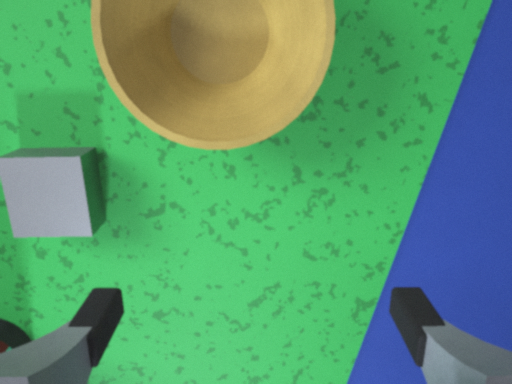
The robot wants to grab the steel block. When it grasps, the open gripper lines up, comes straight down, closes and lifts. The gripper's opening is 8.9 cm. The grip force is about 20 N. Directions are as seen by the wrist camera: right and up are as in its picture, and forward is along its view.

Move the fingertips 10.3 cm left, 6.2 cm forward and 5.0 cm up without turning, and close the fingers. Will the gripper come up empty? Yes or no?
No

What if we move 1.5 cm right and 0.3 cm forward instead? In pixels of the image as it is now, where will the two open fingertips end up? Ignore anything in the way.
(171, 298) and (431, 297)

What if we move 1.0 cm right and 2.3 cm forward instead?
(169, 285) and (397, 284)
